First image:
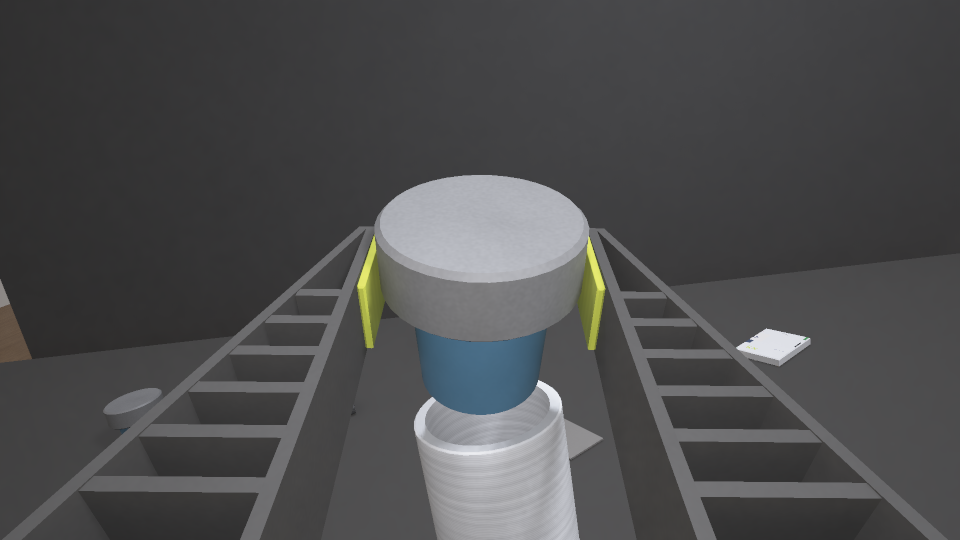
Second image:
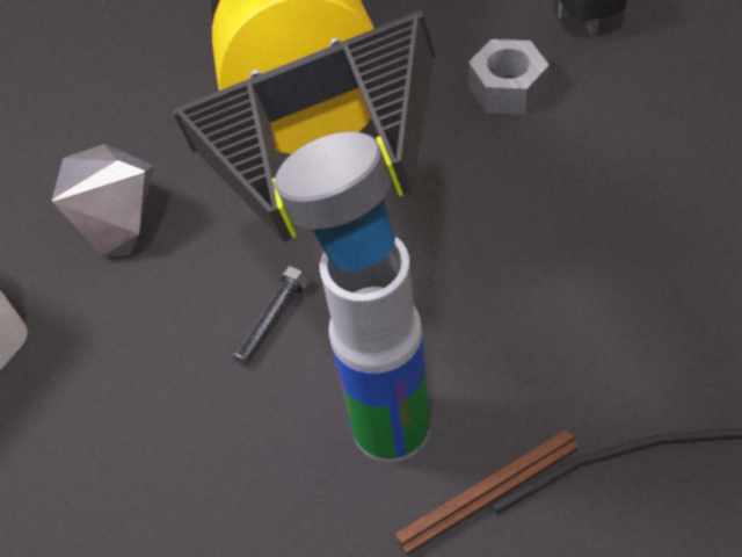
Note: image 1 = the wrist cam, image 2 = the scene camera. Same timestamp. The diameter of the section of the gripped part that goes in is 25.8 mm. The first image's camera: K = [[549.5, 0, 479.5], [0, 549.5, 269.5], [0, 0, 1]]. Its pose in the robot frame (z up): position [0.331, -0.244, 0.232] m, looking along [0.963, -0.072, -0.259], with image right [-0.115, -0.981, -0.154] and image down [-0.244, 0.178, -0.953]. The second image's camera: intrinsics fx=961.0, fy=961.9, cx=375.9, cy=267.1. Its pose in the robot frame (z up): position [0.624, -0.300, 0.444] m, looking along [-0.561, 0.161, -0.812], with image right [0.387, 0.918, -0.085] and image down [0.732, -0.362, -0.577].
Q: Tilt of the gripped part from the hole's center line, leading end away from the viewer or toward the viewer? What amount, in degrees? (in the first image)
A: Away, 19 degrees
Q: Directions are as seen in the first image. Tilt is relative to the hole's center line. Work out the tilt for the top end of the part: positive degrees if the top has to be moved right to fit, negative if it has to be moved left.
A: -7°
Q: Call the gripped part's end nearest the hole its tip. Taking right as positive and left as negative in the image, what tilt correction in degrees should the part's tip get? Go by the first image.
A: 7°
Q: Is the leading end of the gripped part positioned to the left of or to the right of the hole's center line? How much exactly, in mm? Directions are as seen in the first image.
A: 0 mm
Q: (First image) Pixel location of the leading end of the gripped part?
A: (480, 369)
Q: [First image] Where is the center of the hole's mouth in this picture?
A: (487, 408)
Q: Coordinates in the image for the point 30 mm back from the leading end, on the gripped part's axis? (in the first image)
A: (481, 244)
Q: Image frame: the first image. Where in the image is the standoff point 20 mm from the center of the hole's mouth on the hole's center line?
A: (472, 319)
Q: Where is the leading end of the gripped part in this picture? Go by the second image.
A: (361, 247)
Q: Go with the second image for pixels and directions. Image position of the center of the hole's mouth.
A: (364, 262)
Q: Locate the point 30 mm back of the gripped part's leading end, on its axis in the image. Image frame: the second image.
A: (331, 177)
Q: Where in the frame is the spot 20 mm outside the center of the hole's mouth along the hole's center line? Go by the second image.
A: (358, 227)
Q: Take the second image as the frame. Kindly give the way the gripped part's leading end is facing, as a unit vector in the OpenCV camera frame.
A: [0.31, 0.74, 0.59]
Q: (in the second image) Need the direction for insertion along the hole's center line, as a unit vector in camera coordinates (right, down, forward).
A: [0.09, 0.58, 0.81]
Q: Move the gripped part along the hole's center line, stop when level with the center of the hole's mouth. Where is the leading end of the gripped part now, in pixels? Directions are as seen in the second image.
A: (364, 262)
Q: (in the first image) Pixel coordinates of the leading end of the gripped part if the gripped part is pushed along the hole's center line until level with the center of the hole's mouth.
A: (487, 408)
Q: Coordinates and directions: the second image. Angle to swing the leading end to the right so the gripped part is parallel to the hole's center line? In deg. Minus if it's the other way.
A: -11
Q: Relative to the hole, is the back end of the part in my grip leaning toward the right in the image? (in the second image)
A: No
